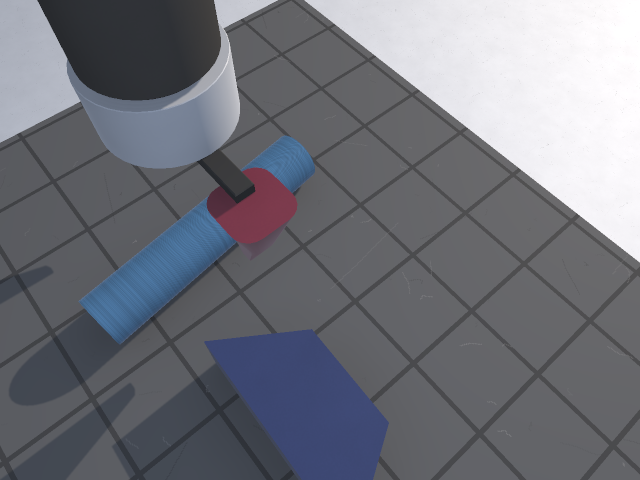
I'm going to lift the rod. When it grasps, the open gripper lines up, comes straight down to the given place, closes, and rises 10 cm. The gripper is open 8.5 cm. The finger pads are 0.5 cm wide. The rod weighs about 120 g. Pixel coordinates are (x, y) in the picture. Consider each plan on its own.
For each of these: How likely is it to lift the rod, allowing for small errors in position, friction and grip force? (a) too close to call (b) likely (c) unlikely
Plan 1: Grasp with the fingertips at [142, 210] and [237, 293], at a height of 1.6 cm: b
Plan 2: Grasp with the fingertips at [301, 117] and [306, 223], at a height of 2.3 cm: c
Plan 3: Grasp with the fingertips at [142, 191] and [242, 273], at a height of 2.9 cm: c
